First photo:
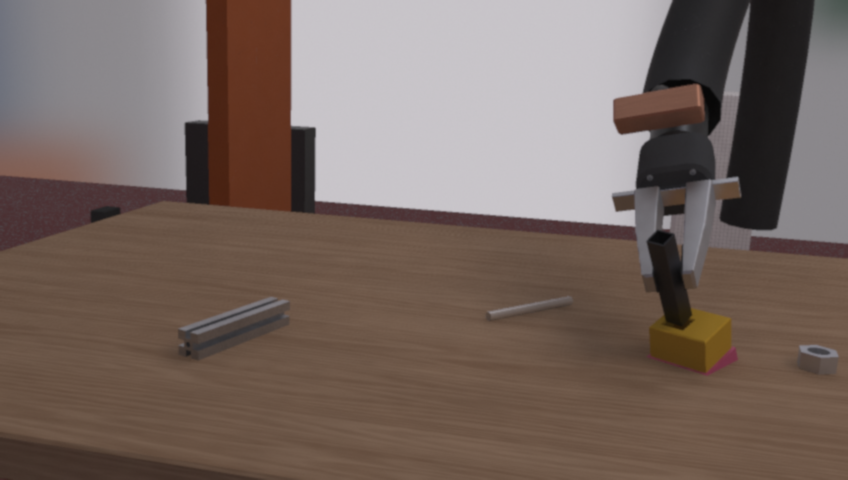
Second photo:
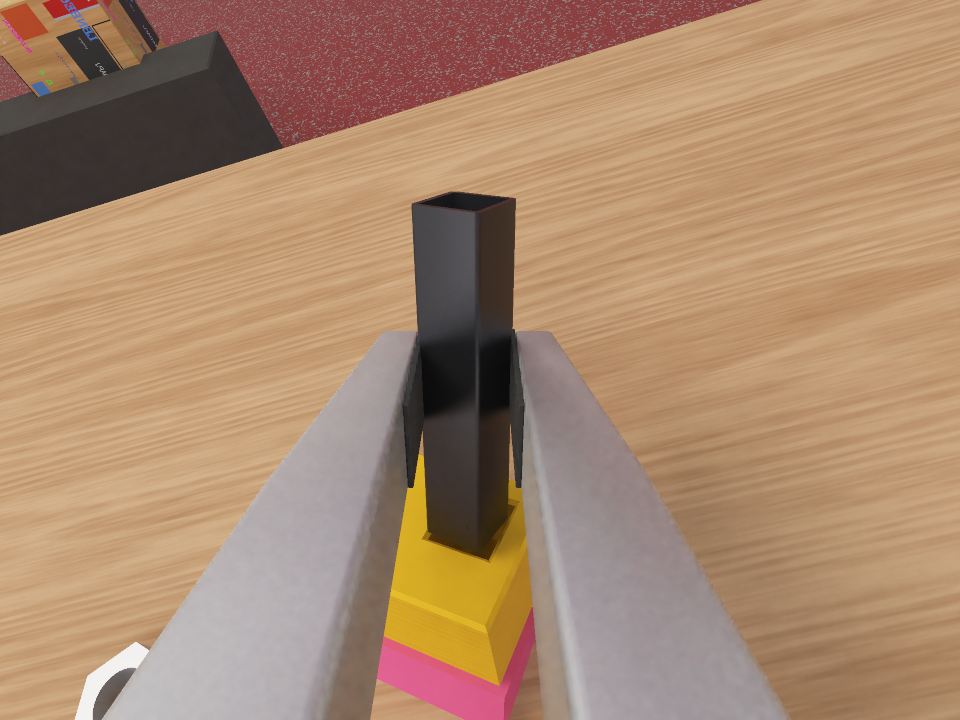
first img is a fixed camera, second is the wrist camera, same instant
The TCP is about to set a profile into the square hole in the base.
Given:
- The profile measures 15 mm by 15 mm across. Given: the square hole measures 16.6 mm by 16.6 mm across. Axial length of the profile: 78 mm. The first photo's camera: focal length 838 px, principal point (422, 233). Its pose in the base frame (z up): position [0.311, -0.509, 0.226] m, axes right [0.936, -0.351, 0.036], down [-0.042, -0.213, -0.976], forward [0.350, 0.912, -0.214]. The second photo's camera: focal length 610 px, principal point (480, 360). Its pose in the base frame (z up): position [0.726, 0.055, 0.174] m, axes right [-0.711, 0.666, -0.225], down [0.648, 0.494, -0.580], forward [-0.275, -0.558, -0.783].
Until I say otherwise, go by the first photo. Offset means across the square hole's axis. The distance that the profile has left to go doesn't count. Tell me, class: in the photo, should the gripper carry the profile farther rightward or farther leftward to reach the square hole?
It should carry it farther leftward.

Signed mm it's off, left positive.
-0.8 mm

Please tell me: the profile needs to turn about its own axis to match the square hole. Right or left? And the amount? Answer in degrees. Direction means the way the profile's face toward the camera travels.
right, 4.3 deg

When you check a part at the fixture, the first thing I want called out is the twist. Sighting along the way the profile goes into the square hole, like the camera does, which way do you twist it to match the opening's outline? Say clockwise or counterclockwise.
counterclockwise

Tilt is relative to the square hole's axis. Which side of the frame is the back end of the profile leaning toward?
Left

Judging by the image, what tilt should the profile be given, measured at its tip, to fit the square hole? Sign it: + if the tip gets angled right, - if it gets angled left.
-7.8°

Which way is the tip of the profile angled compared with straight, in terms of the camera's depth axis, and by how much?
Away from the camera, 12.6°

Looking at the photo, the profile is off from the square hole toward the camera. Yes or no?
No

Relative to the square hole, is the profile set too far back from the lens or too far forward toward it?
Too far back from the lens, 2.4 mm.

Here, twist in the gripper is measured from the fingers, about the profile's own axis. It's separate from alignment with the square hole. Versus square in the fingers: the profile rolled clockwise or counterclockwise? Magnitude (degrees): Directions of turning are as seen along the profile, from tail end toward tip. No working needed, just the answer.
clockwise, 30.0 deg
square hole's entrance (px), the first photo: (677, 321)
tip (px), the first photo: (678, 317)
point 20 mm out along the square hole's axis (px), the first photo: (677, 298)
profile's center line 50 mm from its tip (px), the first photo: (667, 267)
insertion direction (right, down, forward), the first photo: [0.15, 0.91, 0.39]
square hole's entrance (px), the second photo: (471, 520)
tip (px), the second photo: (468, 523)
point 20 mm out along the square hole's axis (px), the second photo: (460, 467)
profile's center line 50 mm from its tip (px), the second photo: (466, 336)
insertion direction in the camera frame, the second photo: [0.12, 0.77, 0.63]
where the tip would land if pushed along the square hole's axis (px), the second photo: (469, 528)
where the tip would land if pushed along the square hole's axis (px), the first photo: (679, 320)
